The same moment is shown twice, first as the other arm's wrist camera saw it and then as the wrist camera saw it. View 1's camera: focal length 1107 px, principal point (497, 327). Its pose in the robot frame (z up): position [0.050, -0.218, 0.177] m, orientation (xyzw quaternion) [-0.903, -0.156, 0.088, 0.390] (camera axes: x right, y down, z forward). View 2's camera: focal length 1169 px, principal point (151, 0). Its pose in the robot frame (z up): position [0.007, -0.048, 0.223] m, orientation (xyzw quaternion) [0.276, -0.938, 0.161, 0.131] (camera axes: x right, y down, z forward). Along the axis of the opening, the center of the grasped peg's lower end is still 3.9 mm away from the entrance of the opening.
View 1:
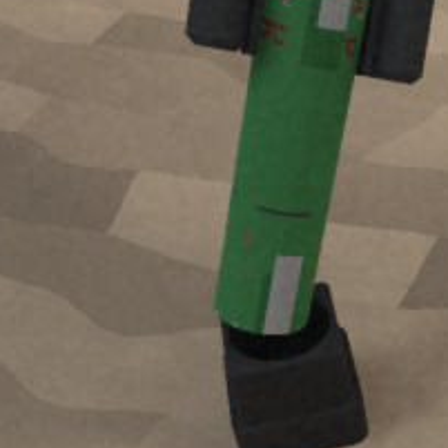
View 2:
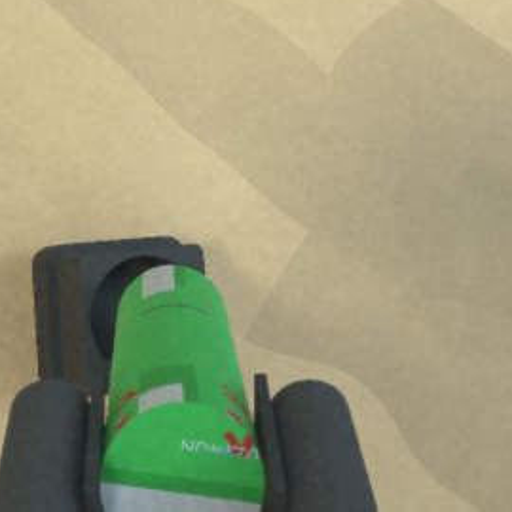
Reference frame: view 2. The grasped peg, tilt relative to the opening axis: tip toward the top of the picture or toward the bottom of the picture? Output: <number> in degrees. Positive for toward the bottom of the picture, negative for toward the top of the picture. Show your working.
Tip at (172, 319)
50 mm back along its center line: (178, 429)
If it were straight, that would be at (305, 327)
The difference has a component of 109.0 px toward the bottom of the picture
At about 8.09 px/mm, that's 109.0 / 8.09 = 13.5 mm
Its back end leans asin(13.5 / 50) = 16° that way, so its tip points toward the top of the picture
=> -16

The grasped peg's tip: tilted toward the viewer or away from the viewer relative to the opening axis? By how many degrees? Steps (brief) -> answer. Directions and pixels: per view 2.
Tip at (172, 319)
50 mm back along its center line: (178, 429)
If it were straight, that would be at (305, 327)
The difference has a component of 108.9 px toward the viewer
At about 7.07 px/mm, that's 108.9 / 7.07 = 15.4 mm
Its back end leans asin(15.4 / 50) = 18° that way, so its tip points away from the viewer
=> away, 18°

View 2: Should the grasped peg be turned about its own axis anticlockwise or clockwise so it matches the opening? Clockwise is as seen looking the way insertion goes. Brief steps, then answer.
Across its tip, its midline runs from (117, 312) to (226, 327)
Matched to the opening, that would run from (117, 322) to (226, 317)
So it's rolled about 10° clockwise
=> anticlockwise

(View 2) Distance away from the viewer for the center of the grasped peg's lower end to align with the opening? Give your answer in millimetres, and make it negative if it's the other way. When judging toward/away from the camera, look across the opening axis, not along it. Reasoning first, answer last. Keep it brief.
View 2: tip at (172, 319), opening at (147, 316)
View 1: tip at (260, 312), opening at (279, 325)
Let g be the gap along the axis, d the offset away from view 2's camera, and s the offset downward in view 2
s ≈ 0.3 mm
In view 2 it looks 4.2 mm out along the axis: 0.33 g + 0.94 d = 4.2
In view 1 it looks 3.5 mm out along the axis: 0.75 g + 0.12 d + 0.65 s = 3.5
Solving: g = 3.9 mm, d = 3.1 mm
=> -3.1
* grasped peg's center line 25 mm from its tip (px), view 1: (280, 197)
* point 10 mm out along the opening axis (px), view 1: (270, 288)
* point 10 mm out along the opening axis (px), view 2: (167, 317)
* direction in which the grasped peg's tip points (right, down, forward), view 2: [0.00, -0.01, 1.00]
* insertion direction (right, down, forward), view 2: [-0.33, 0.23, 0.91]
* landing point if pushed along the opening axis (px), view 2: (164, 319)
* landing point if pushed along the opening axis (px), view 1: (264, 326)
